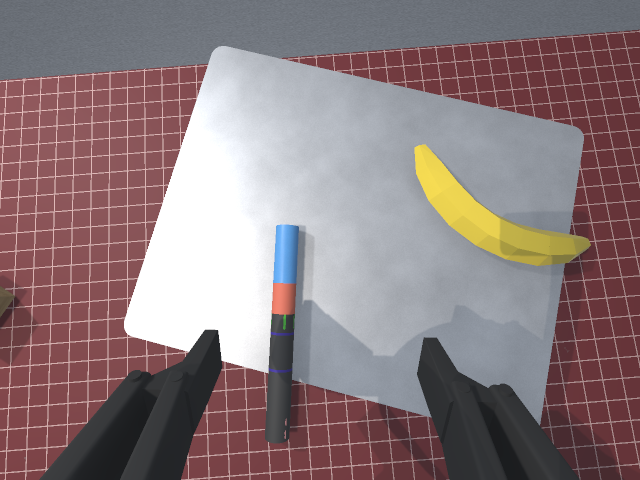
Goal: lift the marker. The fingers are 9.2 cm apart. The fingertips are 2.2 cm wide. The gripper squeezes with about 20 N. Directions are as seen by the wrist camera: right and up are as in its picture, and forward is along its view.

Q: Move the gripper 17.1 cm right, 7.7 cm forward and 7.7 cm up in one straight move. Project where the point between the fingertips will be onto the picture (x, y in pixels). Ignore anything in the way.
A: (562, 205)

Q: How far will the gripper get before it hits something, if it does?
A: About 17.1 cm

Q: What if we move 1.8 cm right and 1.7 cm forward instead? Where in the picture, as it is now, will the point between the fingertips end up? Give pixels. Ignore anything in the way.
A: (355, 341)

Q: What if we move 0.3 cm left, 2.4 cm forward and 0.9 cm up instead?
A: (314, 320)
